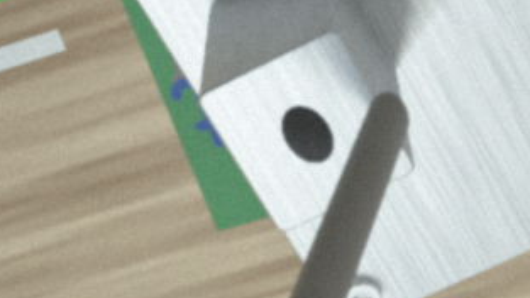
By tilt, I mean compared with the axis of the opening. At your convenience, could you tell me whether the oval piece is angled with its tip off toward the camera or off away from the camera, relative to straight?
Toward
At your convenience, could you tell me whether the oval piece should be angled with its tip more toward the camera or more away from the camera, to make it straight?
Away
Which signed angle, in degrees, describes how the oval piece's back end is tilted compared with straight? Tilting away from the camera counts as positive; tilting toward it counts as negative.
+7°
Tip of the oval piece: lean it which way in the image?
Left
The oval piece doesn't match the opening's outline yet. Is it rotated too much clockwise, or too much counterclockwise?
It's rotated too much clockwise.
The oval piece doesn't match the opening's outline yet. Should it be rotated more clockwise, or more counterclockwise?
It should be rotated more counterclockwise.
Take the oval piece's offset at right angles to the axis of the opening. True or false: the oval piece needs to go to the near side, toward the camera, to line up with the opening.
False
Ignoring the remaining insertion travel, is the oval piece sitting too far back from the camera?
No.
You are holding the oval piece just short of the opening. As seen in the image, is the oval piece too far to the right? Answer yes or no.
Yes
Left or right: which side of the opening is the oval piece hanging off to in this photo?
right
